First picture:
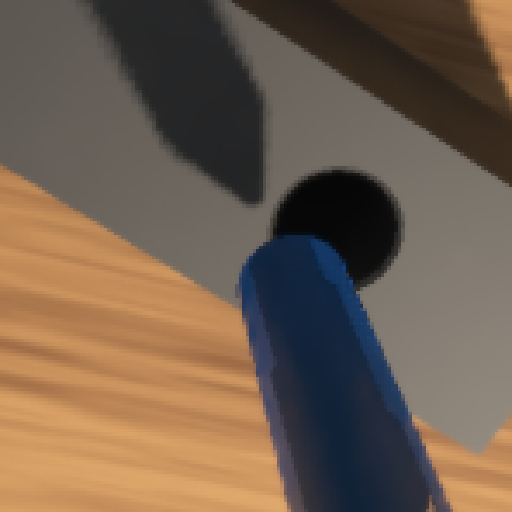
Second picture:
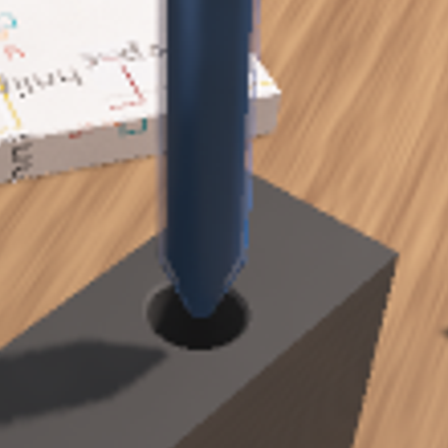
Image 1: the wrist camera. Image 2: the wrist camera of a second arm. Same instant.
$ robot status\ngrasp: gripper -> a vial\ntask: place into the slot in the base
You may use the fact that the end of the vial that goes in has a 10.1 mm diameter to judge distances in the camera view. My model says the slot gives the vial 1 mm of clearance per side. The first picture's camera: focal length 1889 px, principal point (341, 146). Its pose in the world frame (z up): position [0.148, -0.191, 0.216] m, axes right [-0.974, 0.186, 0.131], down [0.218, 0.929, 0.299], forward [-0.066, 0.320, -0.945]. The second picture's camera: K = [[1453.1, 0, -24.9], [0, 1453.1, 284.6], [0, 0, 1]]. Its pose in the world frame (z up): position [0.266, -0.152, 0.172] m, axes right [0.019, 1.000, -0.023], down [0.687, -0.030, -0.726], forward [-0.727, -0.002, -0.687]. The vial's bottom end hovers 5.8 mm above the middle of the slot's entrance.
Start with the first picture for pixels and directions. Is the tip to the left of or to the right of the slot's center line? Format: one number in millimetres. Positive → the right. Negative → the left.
-5.6
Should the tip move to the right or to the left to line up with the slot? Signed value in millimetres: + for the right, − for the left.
5.6
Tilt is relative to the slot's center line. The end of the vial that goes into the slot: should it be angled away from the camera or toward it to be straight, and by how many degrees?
Toward the camera, 4°
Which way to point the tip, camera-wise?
Toward the camera.
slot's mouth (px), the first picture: (336, 231)
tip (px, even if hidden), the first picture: (283, 258)
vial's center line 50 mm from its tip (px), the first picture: (356, 475)
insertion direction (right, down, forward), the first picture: [-0.13, -0.30, 0.95]
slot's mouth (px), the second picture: (196, 311)
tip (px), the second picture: (200, 311)
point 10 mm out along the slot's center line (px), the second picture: (202, 251)
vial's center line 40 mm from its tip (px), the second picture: (208, 23)
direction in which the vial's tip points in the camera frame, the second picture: [0.09, 0.73, 0.68]
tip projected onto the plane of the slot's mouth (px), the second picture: (196, 345)
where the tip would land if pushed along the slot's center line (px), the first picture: (277, 237)
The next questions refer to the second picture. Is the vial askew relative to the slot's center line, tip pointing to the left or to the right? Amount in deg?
right, 4°
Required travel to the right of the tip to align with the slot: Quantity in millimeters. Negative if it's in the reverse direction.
-0.5
